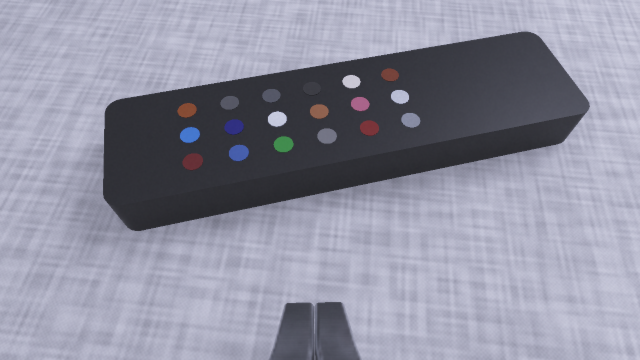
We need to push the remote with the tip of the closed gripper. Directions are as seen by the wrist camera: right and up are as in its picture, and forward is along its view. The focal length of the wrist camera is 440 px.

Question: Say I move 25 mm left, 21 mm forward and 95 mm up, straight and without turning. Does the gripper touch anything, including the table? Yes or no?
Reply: No

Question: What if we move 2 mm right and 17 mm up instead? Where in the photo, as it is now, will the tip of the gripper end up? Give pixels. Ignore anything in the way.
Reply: [320, 257]
